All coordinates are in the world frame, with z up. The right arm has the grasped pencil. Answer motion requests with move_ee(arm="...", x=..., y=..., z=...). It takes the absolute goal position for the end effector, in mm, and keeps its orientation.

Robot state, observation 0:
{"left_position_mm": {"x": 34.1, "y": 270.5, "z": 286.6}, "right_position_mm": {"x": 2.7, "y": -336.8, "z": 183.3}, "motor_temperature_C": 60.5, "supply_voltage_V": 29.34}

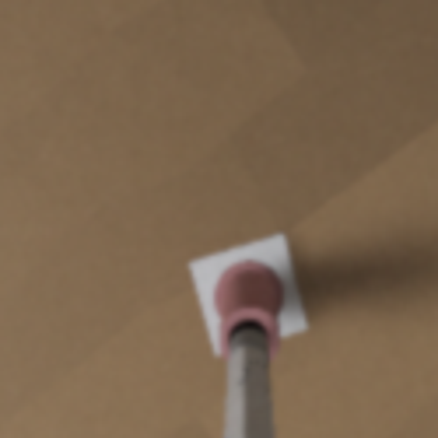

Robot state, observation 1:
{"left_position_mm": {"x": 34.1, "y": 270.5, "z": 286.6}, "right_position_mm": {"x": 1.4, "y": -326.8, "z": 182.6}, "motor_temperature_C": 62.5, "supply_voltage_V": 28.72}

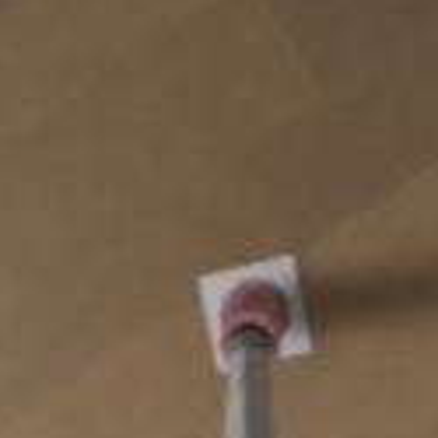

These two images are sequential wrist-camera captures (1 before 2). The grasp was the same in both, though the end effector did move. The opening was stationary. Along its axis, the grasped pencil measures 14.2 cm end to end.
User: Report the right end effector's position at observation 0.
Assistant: {"x": 2.7, "y": -336.8, "z": 183.3}
